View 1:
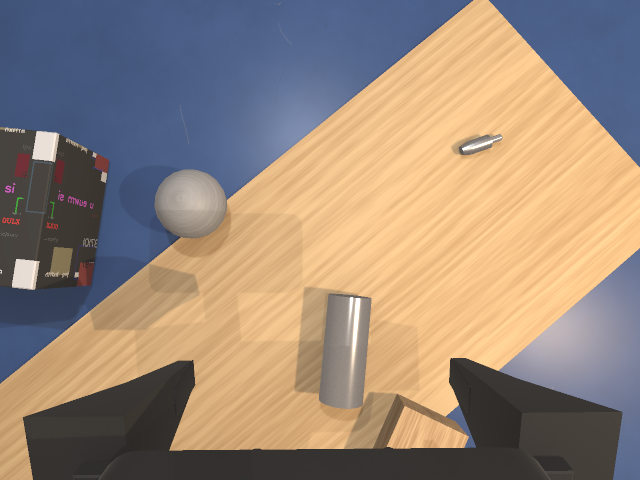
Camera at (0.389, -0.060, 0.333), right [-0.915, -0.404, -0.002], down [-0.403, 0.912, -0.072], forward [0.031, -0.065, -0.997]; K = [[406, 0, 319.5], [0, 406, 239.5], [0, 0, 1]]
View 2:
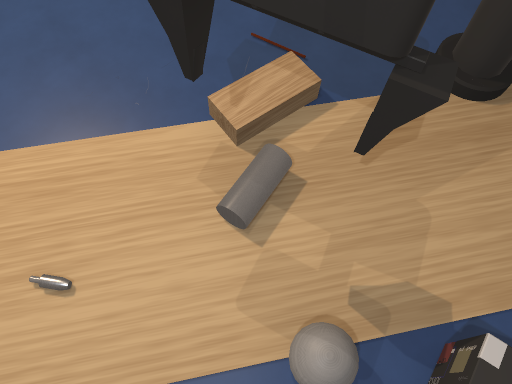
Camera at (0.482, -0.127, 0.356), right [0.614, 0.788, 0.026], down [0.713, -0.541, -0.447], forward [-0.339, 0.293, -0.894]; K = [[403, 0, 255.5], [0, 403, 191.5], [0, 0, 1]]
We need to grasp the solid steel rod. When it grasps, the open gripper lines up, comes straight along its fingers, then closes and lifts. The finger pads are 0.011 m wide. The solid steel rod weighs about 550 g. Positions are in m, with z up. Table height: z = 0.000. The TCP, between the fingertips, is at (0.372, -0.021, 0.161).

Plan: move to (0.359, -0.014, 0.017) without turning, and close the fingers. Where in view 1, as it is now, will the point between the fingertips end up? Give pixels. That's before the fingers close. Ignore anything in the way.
(332, 339)

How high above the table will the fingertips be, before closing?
0.017 m

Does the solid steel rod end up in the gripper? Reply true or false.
true
